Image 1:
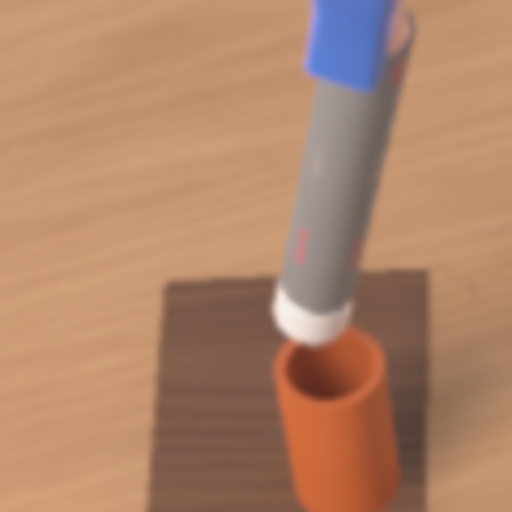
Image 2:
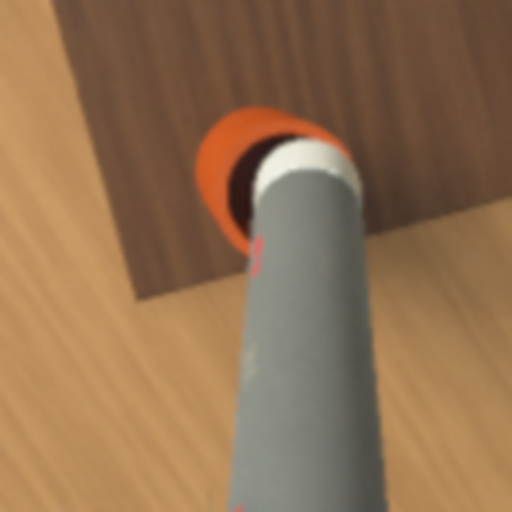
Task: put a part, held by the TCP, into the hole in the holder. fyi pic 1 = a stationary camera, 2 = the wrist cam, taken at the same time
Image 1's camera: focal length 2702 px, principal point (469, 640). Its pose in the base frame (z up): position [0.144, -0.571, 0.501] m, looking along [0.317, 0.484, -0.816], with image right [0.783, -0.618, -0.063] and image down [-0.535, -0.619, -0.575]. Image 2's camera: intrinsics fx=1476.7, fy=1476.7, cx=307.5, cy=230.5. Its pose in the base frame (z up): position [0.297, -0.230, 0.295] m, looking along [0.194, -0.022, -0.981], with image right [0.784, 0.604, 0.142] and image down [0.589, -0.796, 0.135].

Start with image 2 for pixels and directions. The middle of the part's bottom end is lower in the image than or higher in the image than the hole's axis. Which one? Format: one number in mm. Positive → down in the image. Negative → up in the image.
-3
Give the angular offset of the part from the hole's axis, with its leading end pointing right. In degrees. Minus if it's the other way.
+8
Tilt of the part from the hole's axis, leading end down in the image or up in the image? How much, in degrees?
15 deg up
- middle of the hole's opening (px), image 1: (329, 366)
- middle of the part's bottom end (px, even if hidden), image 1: (311, 313)
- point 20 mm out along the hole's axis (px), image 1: (319, 303)
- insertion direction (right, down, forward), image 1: [0.06, 0.58, 0.82]
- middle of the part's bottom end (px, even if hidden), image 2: (307, 186)
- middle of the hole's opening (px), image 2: (286, 193)
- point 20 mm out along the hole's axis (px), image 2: (304, 208)
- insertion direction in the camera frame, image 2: [-0.14, -0.13, 0.98]
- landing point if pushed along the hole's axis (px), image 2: (294, 176)
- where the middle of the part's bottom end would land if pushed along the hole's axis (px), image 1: (319, 360)
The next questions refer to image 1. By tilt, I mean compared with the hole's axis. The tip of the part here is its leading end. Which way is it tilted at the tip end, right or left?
left
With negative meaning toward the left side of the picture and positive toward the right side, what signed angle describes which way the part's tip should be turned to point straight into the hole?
+11°
